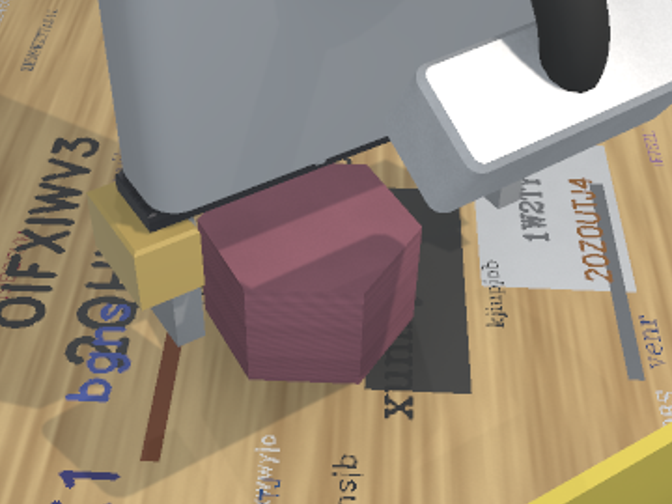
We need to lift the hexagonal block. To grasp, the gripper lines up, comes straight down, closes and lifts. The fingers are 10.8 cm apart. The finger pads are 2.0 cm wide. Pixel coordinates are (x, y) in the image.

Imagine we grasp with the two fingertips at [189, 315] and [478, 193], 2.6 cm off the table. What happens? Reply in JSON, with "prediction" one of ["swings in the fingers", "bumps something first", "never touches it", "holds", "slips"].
{"prediction": "holds"}
